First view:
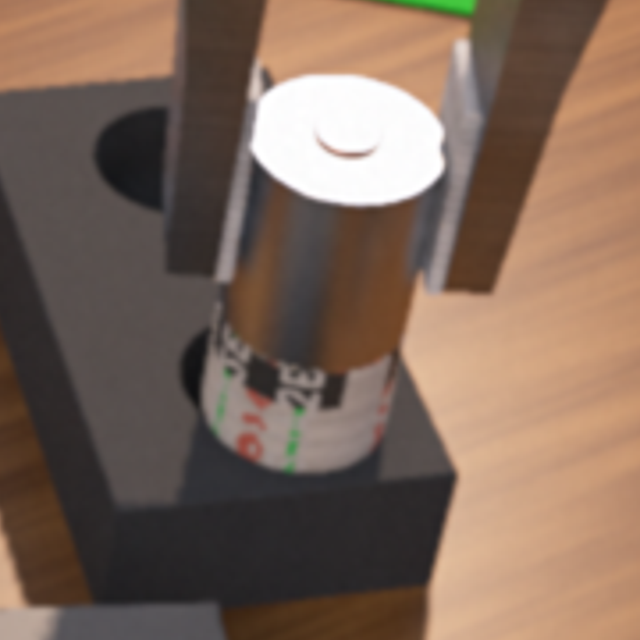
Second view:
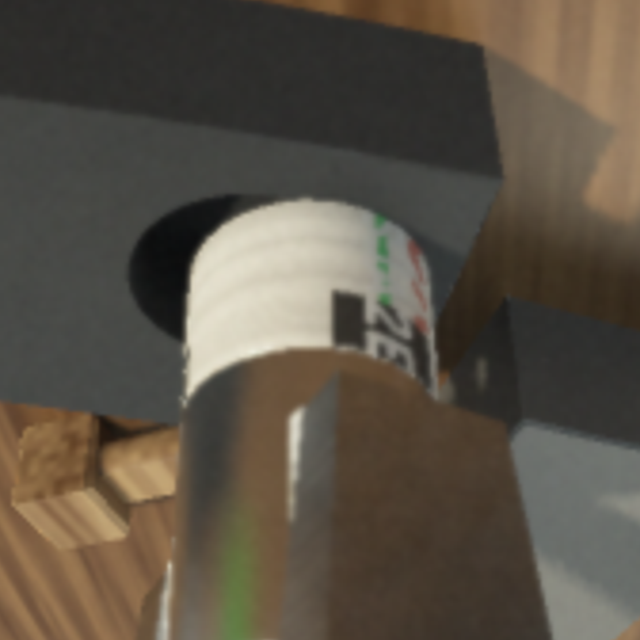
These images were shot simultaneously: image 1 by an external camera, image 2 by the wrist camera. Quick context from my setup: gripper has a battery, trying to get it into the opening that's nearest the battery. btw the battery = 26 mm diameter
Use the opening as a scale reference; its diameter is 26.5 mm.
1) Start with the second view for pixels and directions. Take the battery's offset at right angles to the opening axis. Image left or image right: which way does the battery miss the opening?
Image right
